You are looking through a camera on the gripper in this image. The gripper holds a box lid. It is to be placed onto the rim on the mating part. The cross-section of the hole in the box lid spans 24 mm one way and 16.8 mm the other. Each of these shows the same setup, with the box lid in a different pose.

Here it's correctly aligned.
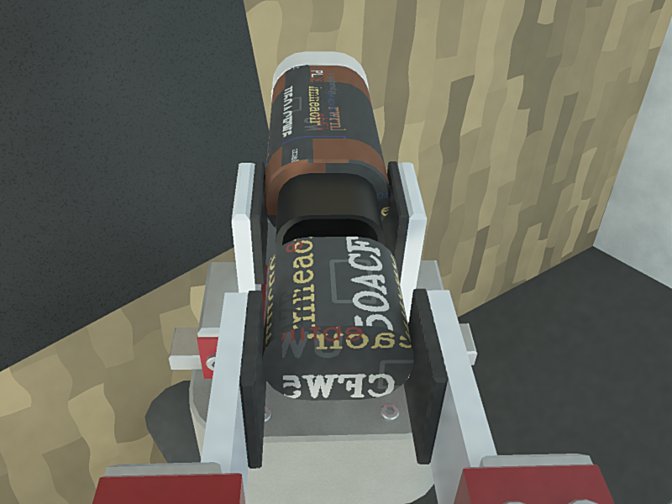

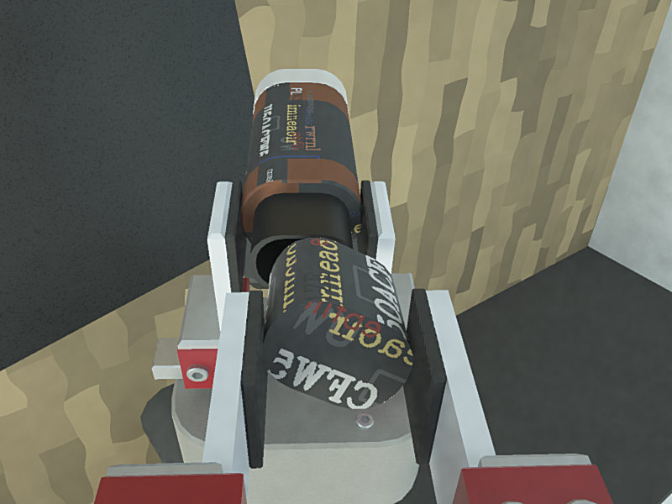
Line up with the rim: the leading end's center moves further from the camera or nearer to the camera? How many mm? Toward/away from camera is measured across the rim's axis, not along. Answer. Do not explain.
Further, 3.3 mm

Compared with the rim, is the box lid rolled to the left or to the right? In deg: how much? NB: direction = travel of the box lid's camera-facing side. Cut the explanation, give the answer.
Right, 27°

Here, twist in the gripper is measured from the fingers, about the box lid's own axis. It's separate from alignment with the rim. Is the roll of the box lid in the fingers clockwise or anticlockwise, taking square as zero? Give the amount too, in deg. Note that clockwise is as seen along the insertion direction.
Clockwise, 27°

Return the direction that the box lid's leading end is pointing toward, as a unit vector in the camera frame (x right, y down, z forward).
[-0.03, -0.44, 0.90]

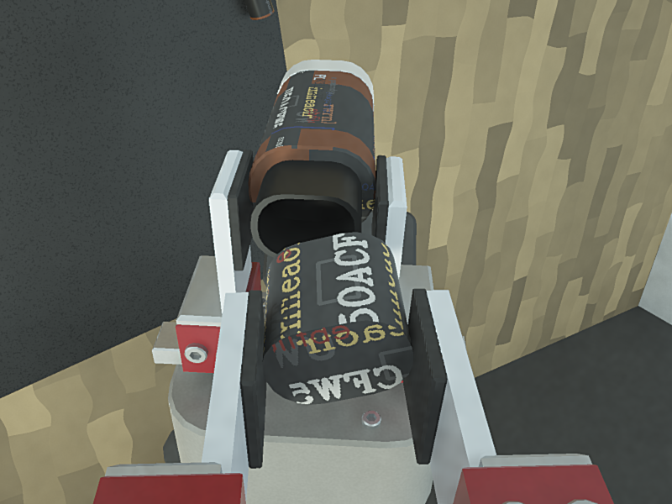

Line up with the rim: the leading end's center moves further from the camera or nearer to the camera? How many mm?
Nearer, 4.4 mm

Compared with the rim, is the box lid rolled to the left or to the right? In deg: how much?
Left, 15°

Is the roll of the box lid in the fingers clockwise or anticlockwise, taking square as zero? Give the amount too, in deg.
Anticlockwise, 15°

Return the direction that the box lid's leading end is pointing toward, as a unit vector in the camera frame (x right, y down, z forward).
[-0.04, -0.61, 0.79]

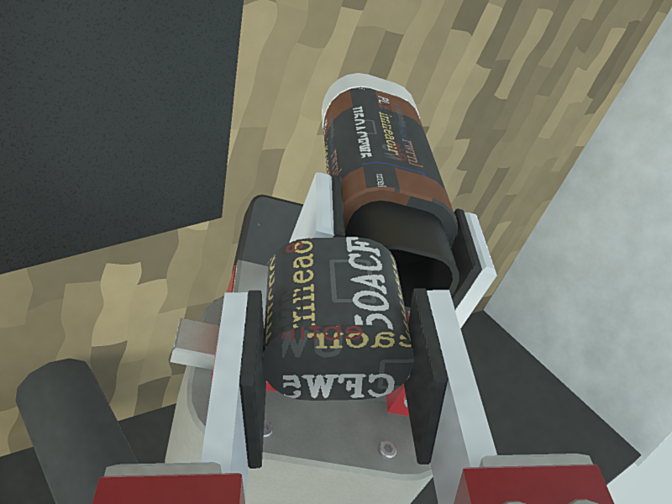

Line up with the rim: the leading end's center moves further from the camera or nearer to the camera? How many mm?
Further, 7.3 mm

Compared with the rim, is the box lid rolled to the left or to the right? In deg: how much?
Left, 17°

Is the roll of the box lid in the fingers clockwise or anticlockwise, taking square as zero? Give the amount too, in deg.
0°

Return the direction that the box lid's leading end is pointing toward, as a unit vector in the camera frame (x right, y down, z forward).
[-0.04, -0.60, 0.80]

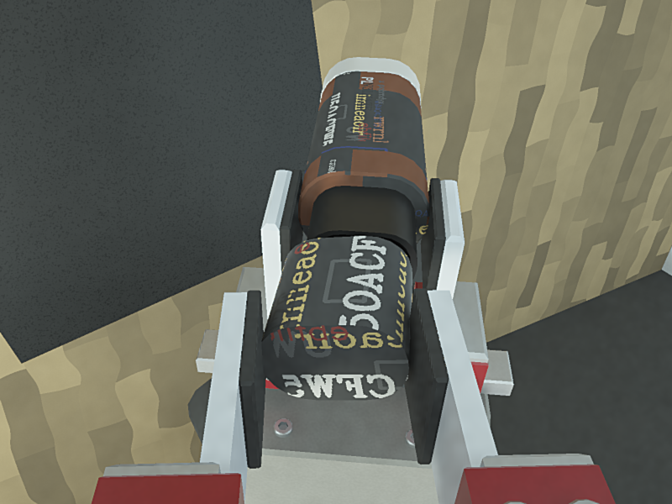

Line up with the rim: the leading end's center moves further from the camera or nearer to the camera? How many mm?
Nearer, 0.4 mm

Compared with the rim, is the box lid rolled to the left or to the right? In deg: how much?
Left, 10°

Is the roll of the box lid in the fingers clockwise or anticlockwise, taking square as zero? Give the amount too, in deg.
Anticlockwise, 10°

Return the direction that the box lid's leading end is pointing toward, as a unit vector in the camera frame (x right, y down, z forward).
[0.13, -0.61, 0.78]

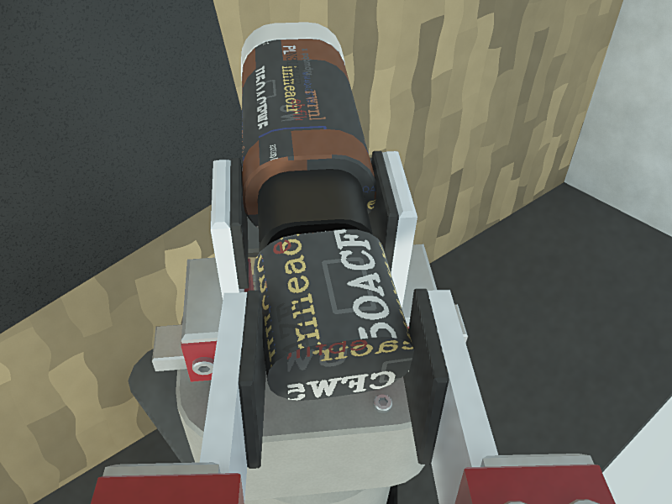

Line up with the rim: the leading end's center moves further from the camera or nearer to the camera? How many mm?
Further, 0.1 mm

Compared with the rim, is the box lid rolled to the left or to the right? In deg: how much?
Right, 1°

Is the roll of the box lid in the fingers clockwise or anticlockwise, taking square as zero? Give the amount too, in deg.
Clockwise, 1°

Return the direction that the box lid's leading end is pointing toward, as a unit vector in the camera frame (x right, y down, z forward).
[-0.18, -0.74, 0.64]

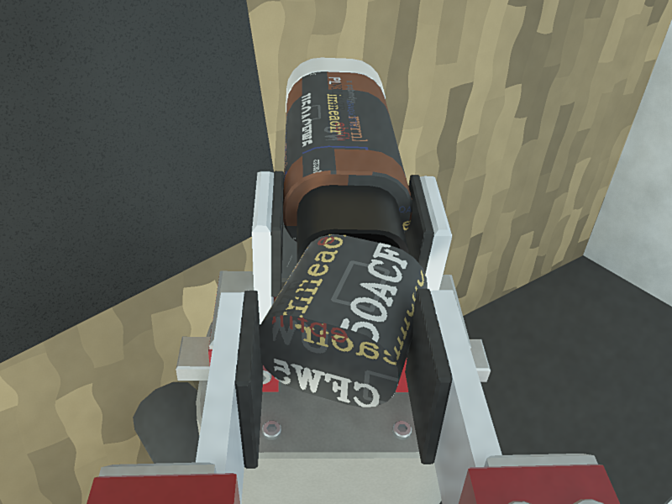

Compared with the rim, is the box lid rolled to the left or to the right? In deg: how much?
Left, 2°

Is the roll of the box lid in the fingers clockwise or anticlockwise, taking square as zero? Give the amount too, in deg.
0°

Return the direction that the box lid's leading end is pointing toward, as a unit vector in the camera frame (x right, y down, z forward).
[0.32, -0.57, 0.76]

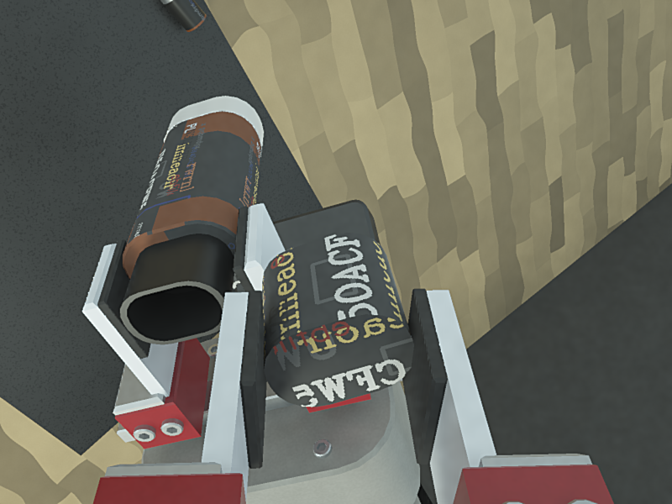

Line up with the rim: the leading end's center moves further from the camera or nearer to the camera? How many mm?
Further, 16.4 mm

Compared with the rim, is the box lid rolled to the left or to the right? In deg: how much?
0°

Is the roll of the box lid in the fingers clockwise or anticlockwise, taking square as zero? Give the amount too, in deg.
Anticlockwise, 18°

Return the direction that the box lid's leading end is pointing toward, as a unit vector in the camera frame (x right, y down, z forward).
[-0.10, -0.57, 0.82]
